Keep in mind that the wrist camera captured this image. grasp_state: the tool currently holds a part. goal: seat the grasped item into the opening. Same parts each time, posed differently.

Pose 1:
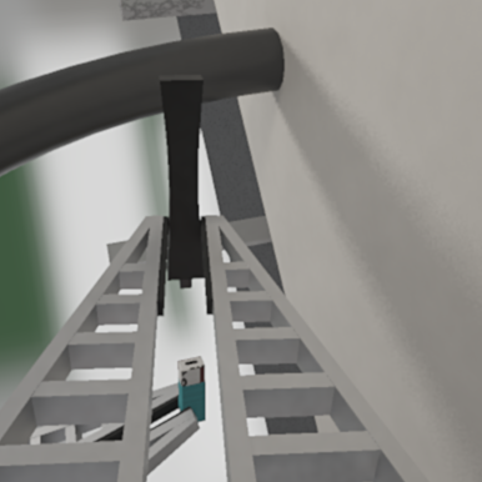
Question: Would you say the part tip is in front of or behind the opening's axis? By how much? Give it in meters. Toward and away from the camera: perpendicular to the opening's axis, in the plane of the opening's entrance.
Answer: 0.0021 m behind

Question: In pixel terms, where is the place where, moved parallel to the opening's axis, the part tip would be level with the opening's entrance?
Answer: (187, 358)

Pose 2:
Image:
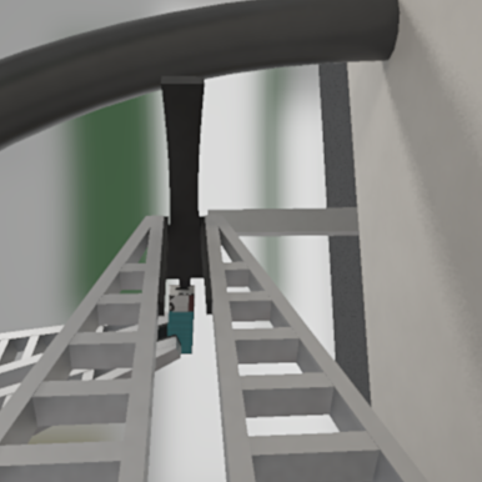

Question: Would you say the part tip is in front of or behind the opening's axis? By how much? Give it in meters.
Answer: 0.0012 m behind

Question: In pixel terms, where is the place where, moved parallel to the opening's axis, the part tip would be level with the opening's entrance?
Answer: (185, 286)

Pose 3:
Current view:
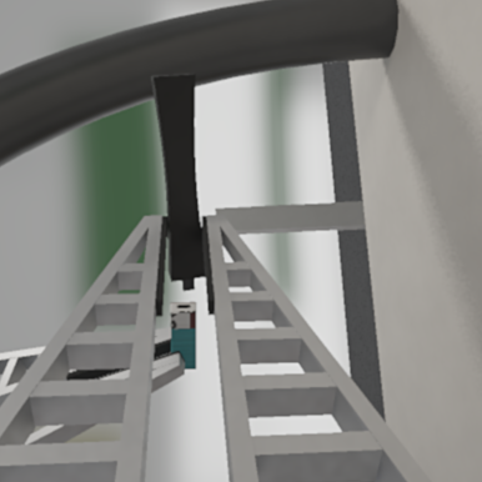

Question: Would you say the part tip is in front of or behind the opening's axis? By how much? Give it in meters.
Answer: 0.0020 m in front

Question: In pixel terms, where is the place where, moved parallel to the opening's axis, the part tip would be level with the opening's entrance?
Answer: (189, 310)

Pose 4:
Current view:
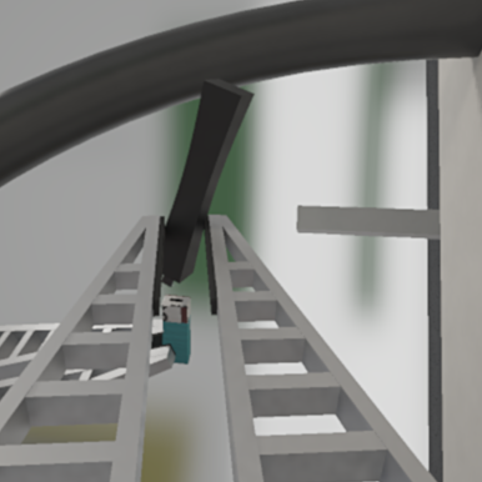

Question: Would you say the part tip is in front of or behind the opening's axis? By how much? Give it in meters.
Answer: 0.0013 m behind

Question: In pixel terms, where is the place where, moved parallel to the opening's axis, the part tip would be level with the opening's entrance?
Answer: (167, 297)

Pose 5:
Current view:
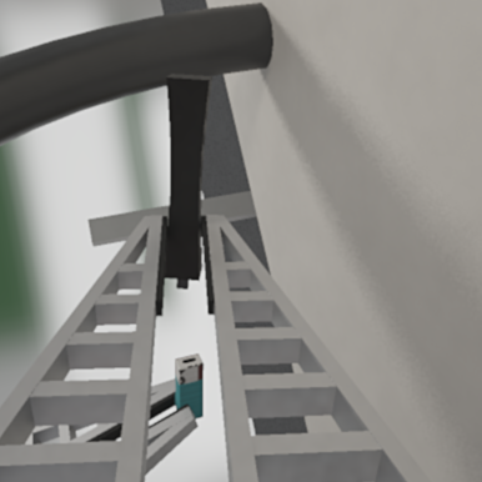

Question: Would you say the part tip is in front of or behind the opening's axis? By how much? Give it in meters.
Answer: 0.0056 m behind

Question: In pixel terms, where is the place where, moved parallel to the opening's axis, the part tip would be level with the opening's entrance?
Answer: (183, 348)

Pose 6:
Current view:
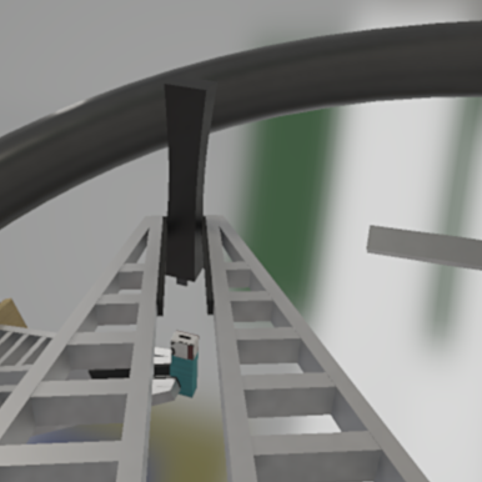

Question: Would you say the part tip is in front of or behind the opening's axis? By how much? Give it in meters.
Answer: 0.0004 m behind

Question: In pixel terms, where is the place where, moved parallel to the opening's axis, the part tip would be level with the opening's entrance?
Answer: (181, 336)

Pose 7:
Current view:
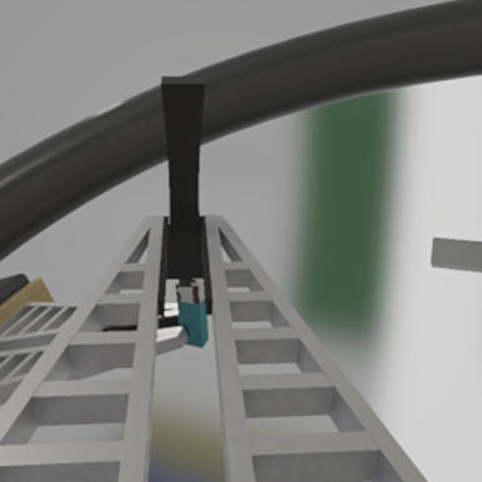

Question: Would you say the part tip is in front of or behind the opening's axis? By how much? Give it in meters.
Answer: 0.0034 m in front

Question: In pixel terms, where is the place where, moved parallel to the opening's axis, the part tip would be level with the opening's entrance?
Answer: (185, 286)

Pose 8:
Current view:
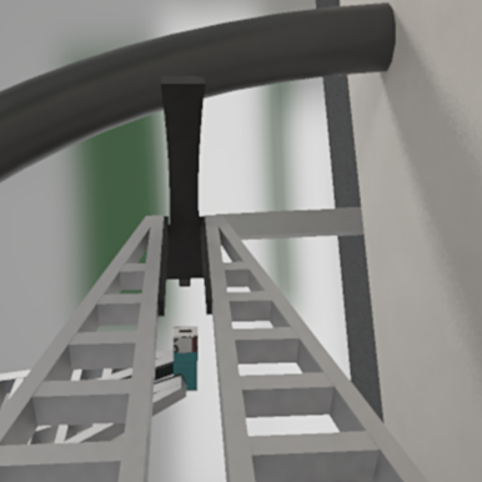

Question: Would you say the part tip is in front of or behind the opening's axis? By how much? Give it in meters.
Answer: 0.0000 m

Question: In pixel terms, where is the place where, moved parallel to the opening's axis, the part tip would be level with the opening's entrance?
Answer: (185, 331)
